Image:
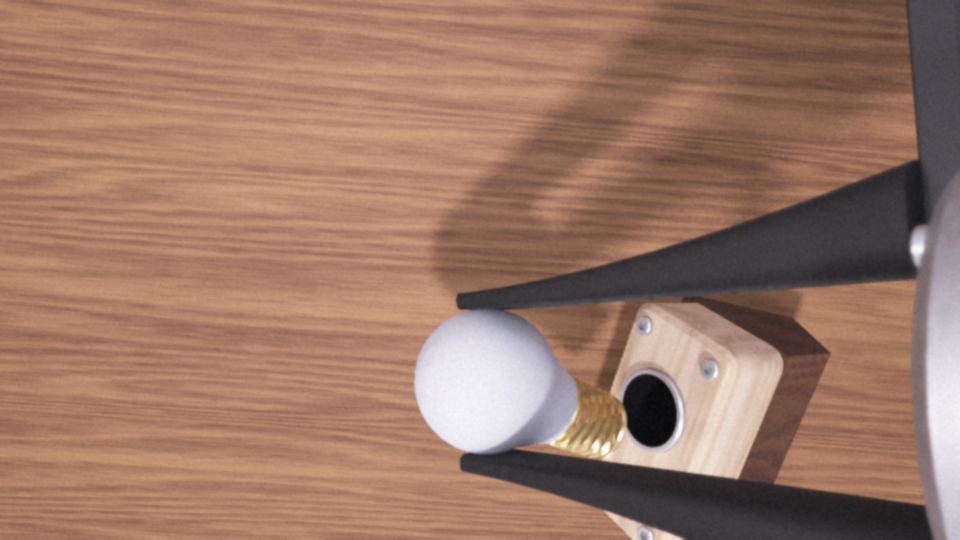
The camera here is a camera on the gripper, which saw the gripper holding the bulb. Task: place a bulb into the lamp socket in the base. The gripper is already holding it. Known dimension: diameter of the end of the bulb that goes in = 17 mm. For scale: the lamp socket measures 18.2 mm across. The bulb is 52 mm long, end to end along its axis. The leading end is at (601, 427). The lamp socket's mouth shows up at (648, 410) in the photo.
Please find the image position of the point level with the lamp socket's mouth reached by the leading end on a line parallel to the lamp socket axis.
(640, 422)

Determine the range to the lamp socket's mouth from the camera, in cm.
19.7 cm

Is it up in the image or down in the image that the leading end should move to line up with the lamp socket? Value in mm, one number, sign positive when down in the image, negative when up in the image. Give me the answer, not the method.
-3

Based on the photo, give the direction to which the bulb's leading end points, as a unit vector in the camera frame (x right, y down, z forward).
[0.77, 0.39, 0.51]

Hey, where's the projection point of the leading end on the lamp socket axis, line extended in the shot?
(609, 414)

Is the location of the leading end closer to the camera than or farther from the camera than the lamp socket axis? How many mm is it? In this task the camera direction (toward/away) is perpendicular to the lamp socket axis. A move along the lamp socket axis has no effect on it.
3 mm farther

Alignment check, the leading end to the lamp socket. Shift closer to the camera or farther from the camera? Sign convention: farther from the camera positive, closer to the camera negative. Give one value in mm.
-3

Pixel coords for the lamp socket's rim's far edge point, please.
(622, 413)

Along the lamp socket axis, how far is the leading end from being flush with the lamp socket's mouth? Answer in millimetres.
13 mm

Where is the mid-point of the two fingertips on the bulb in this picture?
(480, 379)

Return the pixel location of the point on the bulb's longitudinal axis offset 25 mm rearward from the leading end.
(525, 396)

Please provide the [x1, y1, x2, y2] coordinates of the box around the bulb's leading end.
[578, 397, 626, 459]

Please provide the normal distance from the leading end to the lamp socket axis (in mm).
4
